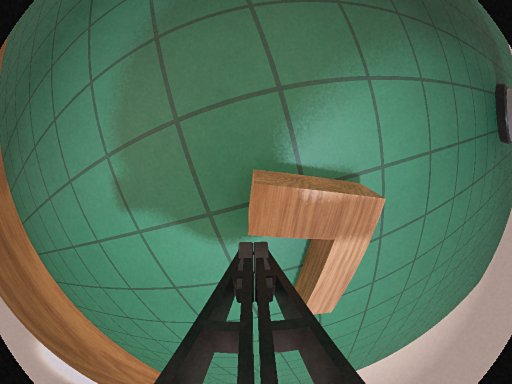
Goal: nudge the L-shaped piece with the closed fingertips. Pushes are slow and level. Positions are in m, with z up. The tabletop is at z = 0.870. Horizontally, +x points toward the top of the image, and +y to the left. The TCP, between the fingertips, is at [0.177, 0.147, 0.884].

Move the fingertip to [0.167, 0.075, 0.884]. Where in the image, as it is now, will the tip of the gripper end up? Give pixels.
[372, 252]

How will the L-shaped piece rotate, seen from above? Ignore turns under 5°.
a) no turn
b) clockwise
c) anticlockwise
c

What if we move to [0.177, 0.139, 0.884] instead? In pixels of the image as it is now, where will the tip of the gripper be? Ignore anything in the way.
[268, 249]

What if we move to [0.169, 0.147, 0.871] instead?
[253, 246]

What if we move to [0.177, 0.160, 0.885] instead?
[225, 250]
